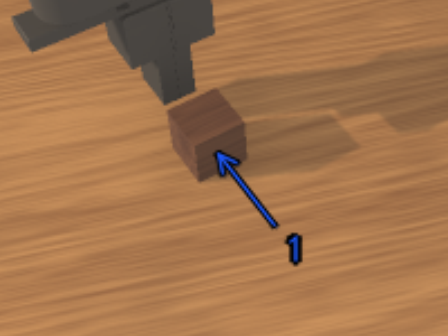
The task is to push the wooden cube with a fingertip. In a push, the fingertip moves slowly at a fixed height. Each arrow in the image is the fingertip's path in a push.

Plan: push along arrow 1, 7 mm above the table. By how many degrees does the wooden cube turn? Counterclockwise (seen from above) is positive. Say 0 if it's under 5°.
0

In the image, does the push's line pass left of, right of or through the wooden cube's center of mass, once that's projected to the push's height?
Through it

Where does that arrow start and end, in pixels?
From [274, 225] to [218, 154]
